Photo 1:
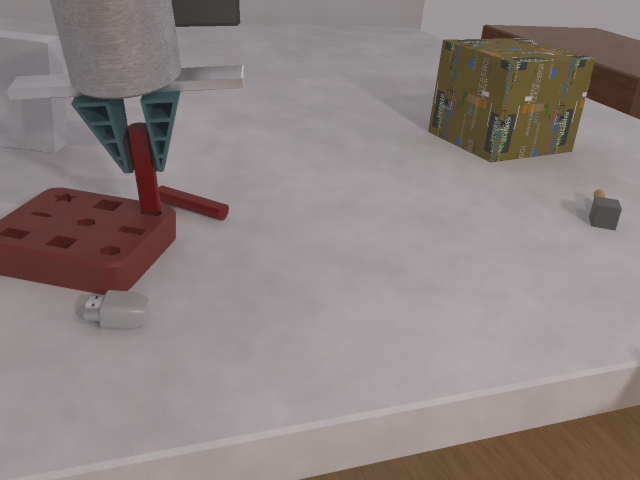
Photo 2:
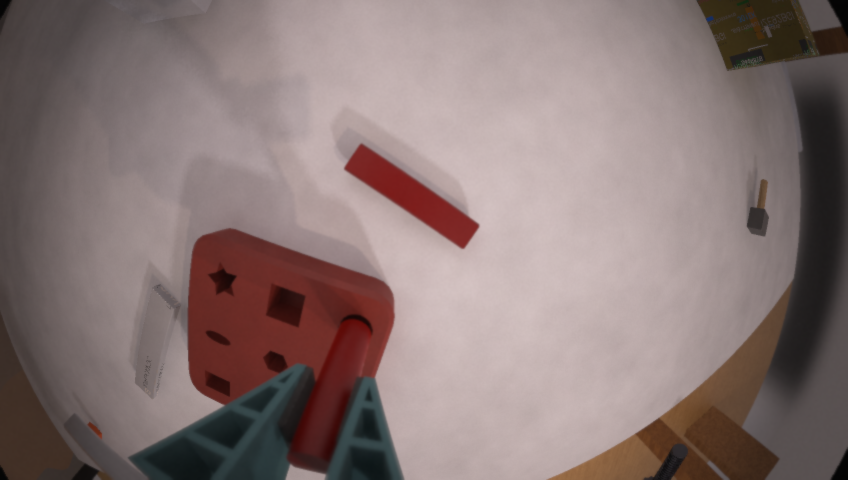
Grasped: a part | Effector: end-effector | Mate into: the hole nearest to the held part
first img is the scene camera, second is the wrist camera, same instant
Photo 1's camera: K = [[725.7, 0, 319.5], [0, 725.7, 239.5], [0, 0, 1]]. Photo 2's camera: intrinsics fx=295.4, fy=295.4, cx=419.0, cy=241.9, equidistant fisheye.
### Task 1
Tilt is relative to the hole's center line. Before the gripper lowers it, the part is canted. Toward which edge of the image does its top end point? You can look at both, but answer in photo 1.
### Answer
Left
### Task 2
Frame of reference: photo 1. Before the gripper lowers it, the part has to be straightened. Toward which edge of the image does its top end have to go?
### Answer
Right
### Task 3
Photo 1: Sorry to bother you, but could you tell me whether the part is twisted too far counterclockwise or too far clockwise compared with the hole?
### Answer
Counterclockwise
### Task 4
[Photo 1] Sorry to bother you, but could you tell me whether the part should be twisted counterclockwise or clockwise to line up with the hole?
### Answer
Clockwise
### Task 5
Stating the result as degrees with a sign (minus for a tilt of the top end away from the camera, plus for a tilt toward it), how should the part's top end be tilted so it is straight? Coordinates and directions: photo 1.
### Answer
-9°
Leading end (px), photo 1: [150, 208]
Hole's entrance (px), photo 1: [151, 212]
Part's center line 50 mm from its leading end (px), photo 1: [138, 130]
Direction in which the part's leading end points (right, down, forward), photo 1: [-0.01, 0.81, 0.58]
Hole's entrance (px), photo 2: [355, 329]
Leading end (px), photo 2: [354, 333]
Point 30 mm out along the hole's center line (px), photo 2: [343, 380]
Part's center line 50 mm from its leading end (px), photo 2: [313, 459]
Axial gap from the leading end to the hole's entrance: 0.0024 m
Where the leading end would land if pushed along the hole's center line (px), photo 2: [355, 329]
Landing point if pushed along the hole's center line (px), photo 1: [151, 212]
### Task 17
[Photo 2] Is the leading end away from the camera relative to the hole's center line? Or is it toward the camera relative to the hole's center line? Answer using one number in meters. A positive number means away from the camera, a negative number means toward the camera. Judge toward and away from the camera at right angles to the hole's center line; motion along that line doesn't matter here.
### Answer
0.0000
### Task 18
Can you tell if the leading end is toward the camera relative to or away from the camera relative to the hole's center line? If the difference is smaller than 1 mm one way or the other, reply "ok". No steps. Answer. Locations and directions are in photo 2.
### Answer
ok
